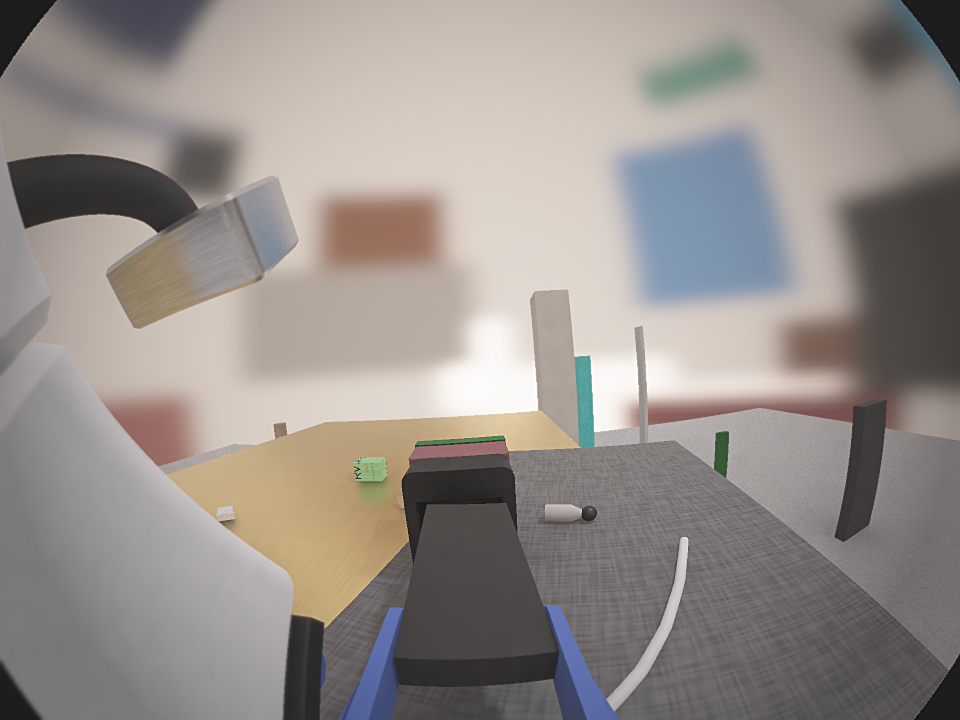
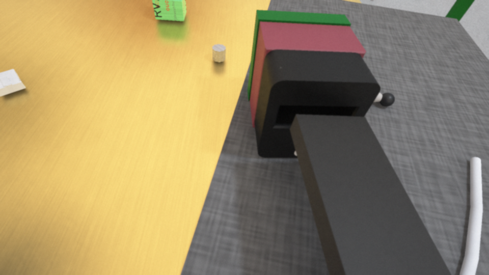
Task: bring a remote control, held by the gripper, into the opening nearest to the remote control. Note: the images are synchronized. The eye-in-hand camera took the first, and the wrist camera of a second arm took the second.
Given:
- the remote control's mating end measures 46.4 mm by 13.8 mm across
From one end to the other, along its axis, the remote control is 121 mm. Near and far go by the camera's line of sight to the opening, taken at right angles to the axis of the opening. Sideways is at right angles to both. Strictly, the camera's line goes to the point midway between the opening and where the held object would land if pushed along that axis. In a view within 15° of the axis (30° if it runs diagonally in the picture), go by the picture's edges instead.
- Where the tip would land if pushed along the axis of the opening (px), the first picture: [467, 508]
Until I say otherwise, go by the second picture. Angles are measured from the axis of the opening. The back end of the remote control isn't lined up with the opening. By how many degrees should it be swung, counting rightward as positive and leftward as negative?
-1.6°
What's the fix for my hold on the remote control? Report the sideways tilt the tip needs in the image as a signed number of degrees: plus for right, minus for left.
1.6°
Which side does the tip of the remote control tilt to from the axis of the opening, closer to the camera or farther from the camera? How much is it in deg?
1.0 degrees closer
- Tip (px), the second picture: [327, 123]
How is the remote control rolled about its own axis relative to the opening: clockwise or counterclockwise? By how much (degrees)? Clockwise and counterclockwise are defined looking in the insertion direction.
3.6 degrees clockwise
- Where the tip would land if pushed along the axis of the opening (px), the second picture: [323, 112]
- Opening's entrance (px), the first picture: [460, 516]
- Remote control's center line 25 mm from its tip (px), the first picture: [468, 533]
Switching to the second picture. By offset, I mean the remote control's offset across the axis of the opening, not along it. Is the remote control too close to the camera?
Yes.
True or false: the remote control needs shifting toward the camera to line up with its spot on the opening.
False
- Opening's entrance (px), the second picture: [314, 117]
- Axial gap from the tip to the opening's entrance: 9 mm
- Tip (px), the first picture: [466, 514]
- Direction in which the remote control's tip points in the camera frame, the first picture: [-0.06, 0.00, 1.00]
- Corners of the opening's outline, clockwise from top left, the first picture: [417, 503], [502, 498], [503, 526], [420, 531]
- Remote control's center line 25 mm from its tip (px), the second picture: [339, 154]
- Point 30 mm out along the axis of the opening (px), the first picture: [459, 538]
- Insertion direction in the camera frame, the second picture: [-0.06, -0.77, 0.64]
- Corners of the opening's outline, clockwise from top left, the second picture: [280, 106], [357, 107], [345, 127], [274, 127]
